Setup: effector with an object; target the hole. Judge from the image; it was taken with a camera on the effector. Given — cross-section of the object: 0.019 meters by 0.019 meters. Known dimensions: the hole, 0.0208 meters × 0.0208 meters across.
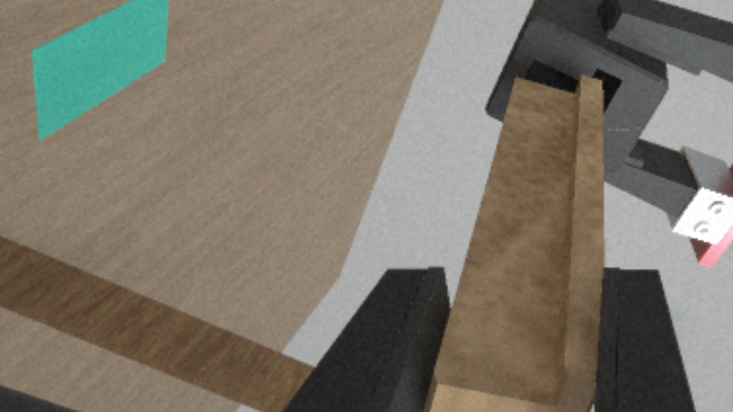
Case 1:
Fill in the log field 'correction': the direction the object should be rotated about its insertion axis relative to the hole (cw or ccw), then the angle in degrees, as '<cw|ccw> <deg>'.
cw 9.7
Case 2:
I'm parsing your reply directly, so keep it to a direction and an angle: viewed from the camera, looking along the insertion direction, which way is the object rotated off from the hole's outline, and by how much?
counterclockwise 9.7°
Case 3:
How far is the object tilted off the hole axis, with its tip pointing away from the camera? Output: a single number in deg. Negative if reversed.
+1.4
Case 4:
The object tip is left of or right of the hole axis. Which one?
Left
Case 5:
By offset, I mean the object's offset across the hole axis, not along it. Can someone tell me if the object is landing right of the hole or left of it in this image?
It's landing left of it.
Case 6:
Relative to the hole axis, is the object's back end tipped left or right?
Right
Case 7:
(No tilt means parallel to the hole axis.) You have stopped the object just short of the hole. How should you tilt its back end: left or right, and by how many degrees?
Left, 2.7°
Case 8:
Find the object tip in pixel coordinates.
(551, 104)
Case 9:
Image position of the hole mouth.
(564, 96)
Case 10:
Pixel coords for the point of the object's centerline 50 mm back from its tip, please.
(533, 225)
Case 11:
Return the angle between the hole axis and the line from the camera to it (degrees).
25.0°
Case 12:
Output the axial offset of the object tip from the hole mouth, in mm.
5.2 mm
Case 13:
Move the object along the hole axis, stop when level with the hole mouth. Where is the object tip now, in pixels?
(553, 95)
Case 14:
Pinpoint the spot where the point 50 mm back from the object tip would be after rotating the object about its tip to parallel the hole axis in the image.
(518, 228)
